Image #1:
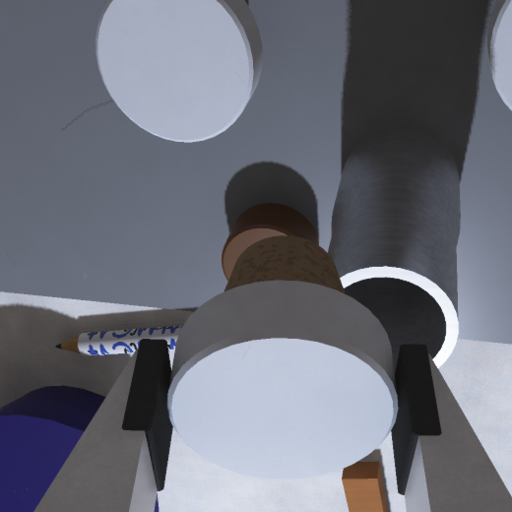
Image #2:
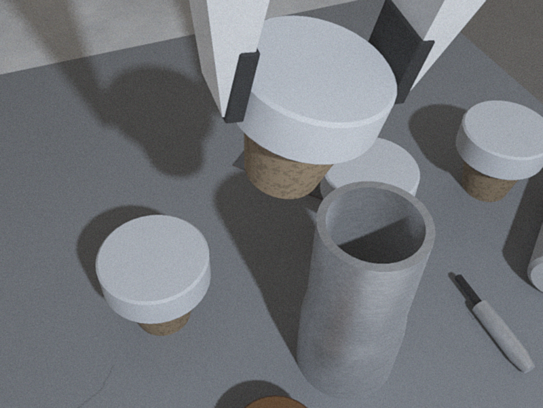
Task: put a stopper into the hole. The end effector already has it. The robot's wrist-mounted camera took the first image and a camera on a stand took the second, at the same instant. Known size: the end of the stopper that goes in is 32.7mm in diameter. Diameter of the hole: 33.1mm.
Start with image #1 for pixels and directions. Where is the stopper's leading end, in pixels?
[285, 278]

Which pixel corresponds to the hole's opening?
[383, 329]

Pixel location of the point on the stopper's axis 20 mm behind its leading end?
[284, 337]

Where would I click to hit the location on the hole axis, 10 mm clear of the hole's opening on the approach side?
[381, 352]

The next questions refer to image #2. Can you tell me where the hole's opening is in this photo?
[375, 223]

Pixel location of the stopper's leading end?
[281, 169]

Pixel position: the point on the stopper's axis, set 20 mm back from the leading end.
[297, 124]

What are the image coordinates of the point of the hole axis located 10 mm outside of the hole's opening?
[380, 203]

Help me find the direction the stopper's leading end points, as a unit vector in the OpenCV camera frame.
[-0.22, 0.61, 0.76]

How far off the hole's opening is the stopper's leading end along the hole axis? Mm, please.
13.9 mm

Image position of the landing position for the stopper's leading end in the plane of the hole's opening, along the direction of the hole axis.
[280, 198]

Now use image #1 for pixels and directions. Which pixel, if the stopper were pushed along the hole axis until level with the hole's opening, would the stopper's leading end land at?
[294, 248]

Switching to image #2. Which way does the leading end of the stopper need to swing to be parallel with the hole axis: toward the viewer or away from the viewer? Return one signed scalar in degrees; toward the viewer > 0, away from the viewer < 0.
1

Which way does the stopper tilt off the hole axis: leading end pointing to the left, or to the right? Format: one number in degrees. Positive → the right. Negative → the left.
-11

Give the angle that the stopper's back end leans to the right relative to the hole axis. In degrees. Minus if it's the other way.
11

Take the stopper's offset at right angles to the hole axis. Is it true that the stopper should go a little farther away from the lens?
No

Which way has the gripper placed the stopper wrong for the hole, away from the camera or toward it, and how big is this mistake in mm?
Away from the camera, 5.2 mm.

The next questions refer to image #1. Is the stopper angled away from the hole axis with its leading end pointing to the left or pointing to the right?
left

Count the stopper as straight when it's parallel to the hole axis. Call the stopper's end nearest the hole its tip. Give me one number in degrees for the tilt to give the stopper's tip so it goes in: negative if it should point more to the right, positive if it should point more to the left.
-10°
